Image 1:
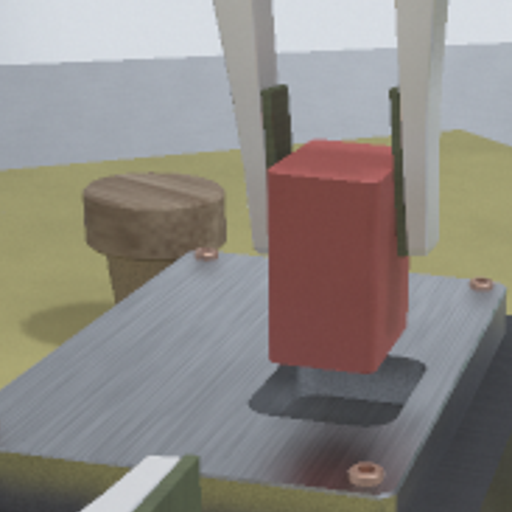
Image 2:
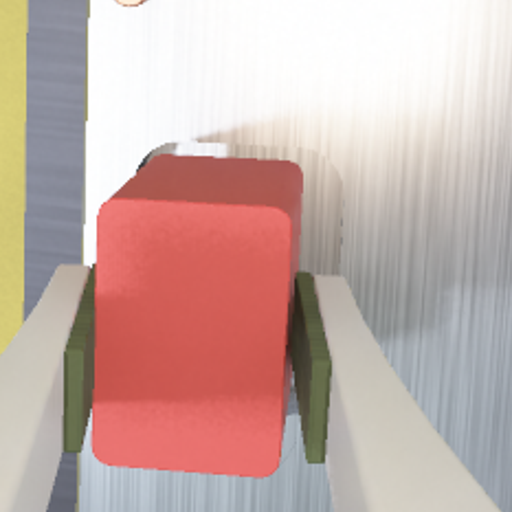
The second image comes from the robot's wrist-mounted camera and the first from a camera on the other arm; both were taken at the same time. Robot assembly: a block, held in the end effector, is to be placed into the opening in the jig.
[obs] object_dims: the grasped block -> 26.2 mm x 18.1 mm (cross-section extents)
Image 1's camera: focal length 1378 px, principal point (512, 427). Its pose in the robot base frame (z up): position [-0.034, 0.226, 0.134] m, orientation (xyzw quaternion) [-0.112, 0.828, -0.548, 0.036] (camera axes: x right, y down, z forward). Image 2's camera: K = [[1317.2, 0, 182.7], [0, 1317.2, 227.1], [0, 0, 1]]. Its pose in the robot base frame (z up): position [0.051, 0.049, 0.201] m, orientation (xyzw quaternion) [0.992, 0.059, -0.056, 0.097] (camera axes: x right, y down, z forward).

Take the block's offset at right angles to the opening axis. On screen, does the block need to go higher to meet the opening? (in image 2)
No
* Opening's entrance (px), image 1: (340, 384)
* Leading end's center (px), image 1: (340, 342)
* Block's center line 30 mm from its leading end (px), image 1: (343, 168)
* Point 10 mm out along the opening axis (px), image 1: (341, 331)
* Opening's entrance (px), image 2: (233, 280)
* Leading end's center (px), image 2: (220, 267)
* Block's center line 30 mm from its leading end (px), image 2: (191, 335)
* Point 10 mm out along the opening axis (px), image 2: (226, 299)
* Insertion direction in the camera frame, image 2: [0.12, -0.19, 0.98]
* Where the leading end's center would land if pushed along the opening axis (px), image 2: (227, 251)
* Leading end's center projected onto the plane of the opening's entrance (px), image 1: (340, 392)
